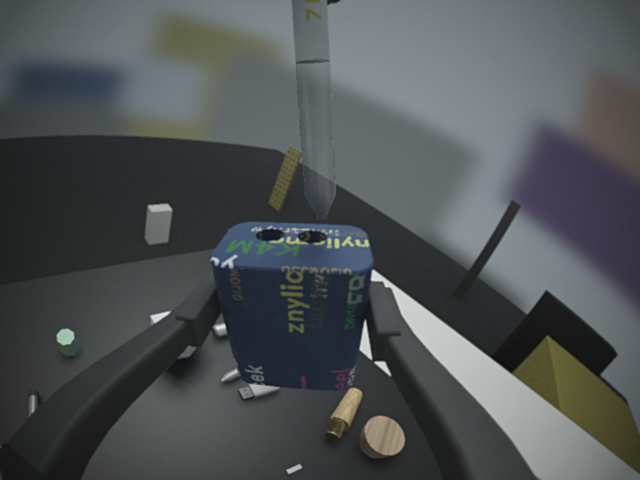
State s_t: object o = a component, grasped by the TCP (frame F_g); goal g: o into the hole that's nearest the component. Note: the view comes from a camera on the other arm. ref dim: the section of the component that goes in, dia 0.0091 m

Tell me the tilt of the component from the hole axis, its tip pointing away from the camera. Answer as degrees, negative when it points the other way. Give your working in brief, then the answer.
Tip at (321, 218)
50 mm back along its center line: (312, 50)
If it were straight, that would be at (326, 51)
The difference has a component of 2.2 px closer to the camera
At about 0.72 px/mm, that's 2.2 / 0.72 = 3.1 mm
Its back end leans asin(3.1 / 50) = 4° that way, so its tip points farther from the camera
Answer: 4
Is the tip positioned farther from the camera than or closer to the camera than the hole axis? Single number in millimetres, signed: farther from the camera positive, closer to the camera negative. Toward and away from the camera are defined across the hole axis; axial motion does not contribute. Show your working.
Tip at (321, 218), hole at (312, 236)
Gap along the axis ≈ 7.2 mm
Pushed straight in, it lands at (321, 239)
Its miss has a component of 2.4 px closer to the camera
Scale that way ≈ 1.36 px/mm
Offset = 2.4 / 1.36 = 1.8 mm
Answer: -1.8
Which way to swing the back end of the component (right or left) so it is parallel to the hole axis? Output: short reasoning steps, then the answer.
Tip at (321, 218)
50 mm back along its center line: (312, 50)
If it were straight, that would be at (326, 51)
The difference has a component of 14.3 px left
At about 3.74 px/mm, that's 14.3 / 3.74 = 3.8 mm
Its back end leans asin(3.8 / 50) = 4° that way, so its tip points right
Answer: right
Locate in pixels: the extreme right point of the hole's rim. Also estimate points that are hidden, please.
(326, 236)
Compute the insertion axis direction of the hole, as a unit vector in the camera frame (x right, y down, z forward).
[-0.02, 0.89, 0.45]
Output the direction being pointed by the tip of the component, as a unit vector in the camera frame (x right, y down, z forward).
[0.05, 0.86, 0.50]
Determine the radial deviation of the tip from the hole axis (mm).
3.5 mm
